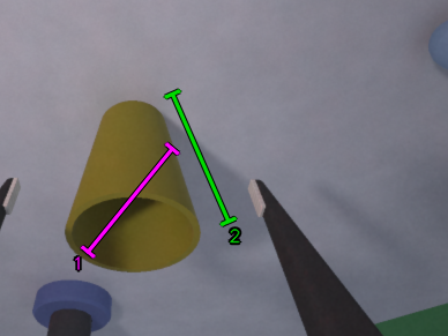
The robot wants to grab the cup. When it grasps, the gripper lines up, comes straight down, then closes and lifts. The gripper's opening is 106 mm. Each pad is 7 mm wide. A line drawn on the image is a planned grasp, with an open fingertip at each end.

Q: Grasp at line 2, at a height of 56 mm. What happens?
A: The fingers miss it, and close on air.
